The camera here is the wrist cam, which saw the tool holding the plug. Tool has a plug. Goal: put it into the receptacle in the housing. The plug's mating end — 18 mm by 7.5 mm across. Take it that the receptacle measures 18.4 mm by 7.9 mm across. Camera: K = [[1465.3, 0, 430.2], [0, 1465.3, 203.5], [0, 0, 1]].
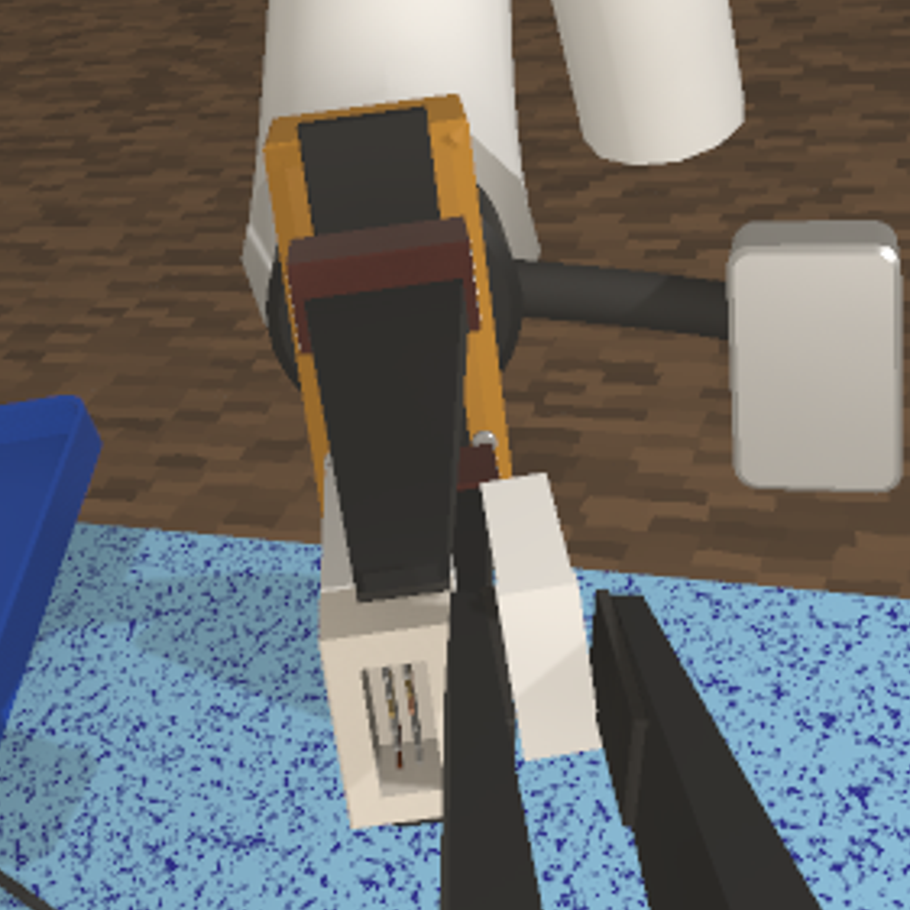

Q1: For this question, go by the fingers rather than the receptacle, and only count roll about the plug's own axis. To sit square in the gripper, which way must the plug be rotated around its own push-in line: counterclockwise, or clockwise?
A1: It must be rotated clockwise, by 12 degrees.
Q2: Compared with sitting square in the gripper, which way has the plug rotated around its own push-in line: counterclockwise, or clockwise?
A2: It has rotated counterclockwise, by 12 degrees.
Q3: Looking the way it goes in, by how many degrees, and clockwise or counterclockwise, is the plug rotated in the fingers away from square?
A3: It's rotated 12° counterclockwise away from square.
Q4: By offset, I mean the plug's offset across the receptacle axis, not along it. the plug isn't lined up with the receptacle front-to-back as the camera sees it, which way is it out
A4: forward, toward the camera
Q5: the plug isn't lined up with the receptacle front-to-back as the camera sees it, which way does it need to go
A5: back, away from the camera
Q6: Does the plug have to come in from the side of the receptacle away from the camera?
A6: No
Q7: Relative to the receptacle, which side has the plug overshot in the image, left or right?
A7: Right
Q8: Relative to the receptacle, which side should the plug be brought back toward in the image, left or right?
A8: Left
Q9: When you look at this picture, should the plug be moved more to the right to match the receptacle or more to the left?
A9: left
